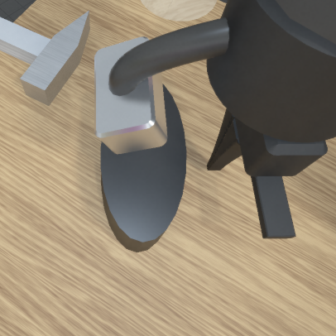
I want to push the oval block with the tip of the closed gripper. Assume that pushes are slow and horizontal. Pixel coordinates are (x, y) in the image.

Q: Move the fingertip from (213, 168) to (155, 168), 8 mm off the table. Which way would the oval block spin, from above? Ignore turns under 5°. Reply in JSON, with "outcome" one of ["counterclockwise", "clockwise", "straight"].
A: {"outcome": "straight"}

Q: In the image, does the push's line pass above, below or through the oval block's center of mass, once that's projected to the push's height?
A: Through it

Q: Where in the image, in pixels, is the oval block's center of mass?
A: (140, 160)
